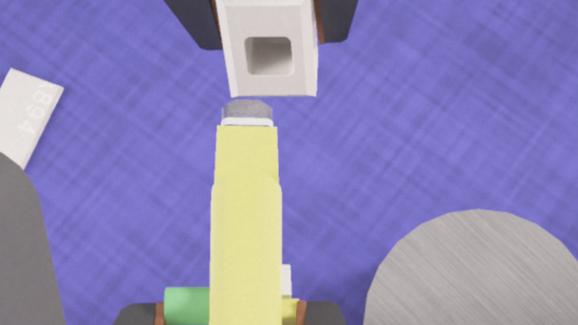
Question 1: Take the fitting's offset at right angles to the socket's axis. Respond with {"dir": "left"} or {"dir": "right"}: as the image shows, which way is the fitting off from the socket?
{"dir": "left"}

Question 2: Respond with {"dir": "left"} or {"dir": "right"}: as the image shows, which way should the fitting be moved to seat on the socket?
{"dir": "right"}

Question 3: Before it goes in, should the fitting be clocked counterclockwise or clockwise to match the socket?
counterclockwise

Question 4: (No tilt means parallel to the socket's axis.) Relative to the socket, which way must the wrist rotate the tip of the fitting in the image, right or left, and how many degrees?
Right, 5 degrees
